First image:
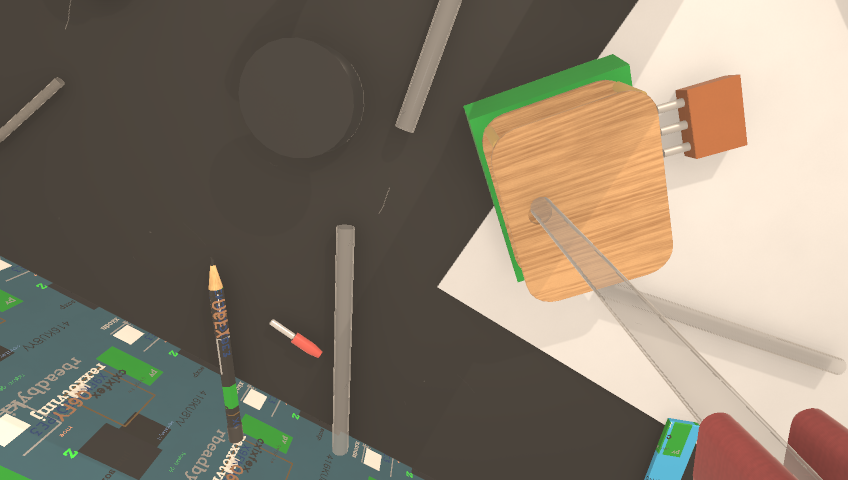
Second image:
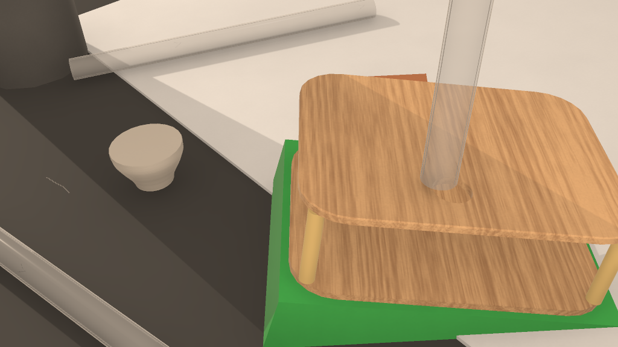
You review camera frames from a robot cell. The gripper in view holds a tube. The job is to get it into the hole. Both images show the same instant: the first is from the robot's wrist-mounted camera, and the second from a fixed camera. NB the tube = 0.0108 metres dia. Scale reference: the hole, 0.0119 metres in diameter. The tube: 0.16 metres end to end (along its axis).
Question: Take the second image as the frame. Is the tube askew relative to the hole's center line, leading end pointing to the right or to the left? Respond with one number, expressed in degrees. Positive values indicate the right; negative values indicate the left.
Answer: 4

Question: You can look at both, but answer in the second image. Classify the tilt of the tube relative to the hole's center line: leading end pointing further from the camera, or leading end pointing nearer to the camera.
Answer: Nearer

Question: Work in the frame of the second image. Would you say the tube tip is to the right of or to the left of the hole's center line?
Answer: Left
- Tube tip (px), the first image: [541, 207]
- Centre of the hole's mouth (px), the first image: [540, 213]
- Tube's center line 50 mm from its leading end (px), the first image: [578, 249]
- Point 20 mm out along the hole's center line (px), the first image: [550, 231]
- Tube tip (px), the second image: [438, 179]
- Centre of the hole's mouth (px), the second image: [452, 190]
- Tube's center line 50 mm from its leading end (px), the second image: [468, 18]
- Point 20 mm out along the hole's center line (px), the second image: [468, 134]
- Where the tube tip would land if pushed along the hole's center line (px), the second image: [436, 186]
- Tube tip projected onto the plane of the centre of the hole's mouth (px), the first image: [539, 205]
